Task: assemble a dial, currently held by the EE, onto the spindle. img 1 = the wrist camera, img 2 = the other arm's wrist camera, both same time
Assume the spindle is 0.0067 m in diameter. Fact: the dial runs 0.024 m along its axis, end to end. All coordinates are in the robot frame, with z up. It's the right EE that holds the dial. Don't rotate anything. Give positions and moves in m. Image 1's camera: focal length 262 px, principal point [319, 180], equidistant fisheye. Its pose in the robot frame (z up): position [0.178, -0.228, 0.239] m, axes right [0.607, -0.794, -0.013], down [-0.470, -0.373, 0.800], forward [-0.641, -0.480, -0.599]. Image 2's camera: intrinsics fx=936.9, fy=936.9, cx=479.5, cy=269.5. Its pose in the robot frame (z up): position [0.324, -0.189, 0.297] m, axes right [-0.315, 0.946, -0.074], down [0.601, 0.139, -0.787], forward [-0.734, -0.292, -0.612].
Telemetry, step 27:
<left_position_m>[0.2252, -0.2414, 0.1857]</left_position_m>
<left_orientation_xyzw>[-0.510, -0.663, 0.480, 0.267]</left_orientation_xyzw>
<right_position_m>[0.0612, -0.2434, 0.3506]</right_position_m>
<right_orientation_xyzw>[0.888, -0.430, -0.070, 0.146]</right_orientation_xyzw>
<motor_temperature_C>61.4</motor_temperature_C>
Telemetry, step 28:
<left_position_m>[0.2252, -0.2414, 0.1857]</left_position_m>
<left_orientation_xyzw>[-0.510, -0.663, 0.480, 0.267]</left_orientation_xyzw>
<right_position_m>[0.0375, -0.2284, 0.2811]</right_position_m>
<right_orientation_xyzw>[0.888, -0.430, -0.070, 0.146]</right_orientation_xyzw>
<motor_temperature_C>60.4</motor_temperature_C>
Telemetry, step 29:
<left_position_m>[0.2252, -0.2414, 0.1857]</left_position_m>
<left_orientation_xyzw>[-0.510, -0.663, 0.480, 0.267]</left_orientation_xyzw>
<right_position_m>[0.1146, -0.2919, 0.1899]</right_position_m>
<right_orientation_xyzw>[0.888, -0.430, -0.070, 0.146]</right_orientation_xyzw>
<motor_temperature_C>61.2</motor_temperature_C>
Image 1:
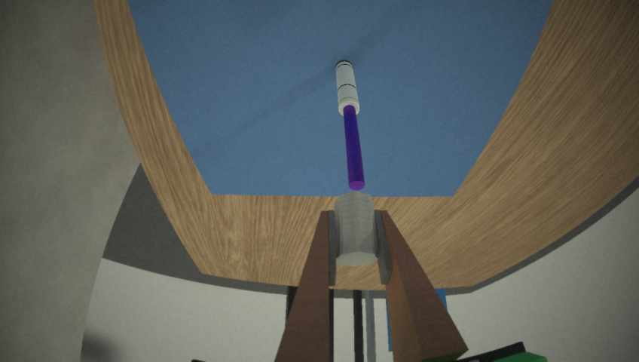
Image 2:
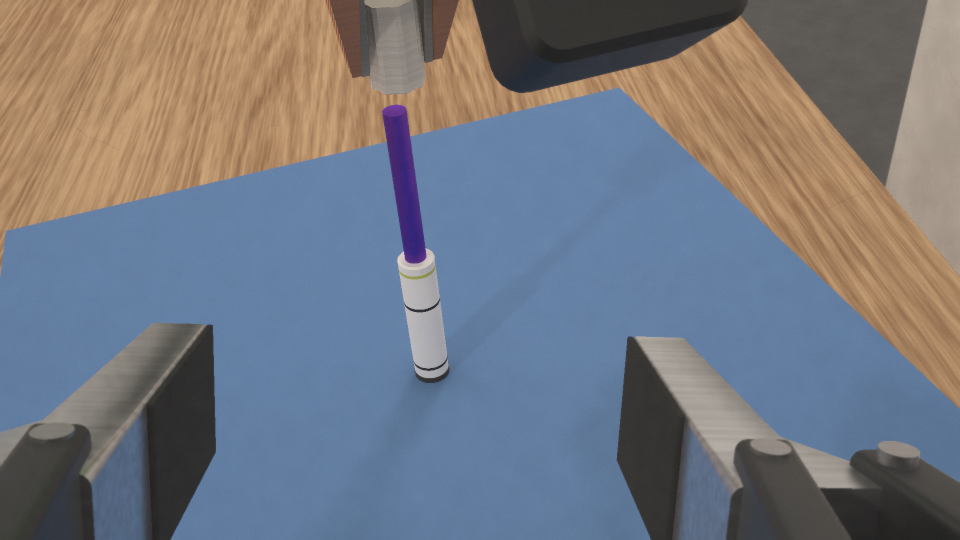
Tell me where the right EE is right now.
[0.1146, -0.2919, 0.1899]
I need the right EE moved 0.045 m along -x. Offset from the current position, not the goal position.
[-0.0450, 0.0000, 0.0000]
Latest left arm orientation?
[-0.510, -0.663, 0.480, 0.267]
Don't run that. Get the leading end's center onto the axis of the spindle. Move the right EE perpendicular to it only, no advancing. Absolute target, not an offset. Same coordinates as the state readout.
[0.1146, -0.2944, 0.1899]
